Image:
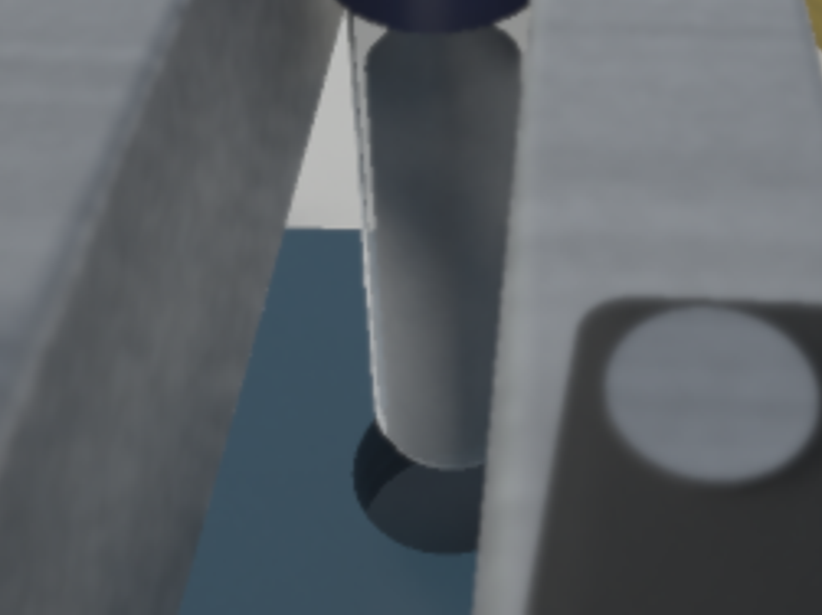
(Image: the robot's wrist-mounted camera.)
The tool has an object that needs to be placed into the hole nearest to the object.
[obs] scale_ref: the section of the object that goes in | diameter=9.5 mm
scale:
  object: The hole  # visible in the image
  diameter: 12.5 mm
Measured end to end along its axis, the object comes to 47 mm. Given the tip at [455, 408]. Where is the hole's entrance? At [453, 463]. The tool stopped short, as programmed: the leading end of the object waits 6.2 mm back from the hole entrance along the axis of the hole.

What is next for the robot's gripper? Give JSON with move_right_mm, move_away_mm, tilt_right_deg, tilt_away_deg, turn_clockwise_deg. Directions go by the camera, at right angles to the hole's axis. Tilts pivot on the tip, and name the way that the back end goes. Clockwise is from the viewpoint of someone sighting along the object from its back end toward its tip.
{"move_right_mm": -0.3, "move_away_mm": 0.9, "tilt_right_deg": 0, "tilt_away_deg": 0, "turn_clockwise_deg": 0}
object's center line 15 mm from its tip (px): [449, 223]
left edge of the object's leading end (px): [383, 413]
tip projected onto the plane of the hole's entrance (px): [458, 475]
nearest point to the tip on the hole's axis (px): [451, 396]
